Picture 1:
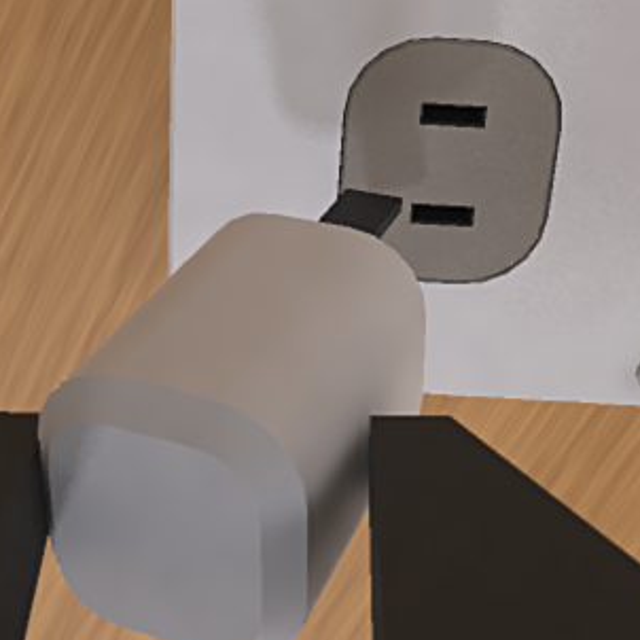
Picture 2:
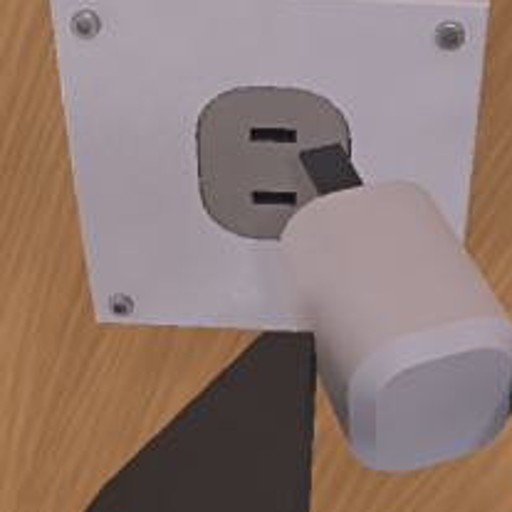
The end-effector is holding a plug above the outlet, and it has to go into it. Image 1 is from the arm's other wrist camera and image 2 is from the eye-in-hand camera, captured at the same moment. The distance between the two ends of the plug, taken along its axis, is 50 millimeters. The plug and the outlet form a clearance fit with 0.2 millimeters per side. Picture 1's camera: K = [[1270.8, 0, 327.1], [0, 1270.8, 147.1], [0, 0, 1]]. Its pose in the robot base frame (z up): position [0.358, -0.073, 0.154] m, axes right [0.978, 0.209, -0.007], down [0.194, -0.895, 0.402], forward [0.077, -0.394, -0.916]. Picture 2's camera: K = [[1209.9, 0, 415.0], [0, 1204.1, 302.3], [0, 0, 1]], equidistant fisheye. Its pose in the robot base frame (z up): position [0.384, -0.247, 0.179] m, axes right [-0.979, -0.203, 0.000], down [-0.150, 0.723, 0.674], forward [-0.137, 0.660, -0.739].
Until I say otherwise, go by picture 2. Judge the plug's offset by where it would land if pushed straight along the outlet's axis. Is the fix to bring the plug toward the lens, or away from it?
Away from the lens, 6 mm.
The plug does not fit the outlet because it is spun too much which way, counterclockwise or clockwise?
counterclockwise
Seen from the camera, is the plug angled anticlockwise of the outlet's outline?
Yes
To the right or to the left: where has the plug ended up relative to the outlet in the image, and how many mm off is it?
To the right, 8 mm
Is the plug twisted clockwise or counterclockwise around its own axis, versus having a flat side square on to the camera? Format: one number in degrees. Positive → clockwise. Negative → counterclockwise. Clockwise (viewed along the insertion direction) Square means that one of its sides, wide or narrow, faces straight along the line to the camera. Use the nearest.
20
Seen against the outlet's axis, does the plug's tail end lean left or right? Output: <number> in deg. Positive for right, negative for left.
21
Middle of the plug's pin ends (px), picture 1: (374, 250)
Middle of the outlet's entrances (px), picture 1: (447, 166)
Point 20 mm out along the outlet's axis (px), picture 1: (463, 247)
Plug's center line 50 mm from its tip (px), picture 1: (154, 540)
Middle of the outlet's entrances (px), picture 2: (273, 167)
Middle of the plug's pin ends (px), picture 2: (321, 183)
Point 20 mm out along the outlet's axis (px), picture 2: (261, 245)
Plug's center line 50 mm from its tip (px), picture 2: (443, 410)
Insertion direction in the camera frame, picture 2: [0.00, -0.67, 0.74]
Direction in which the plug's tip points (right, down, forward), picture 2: [-0.36, -0.63, 0.69]
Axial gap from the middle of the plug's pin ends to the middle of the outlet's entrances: 1.1 cm
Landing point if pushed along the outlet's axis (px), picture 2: (325, 141)
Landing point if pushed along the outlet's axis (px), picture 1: (371, 204)
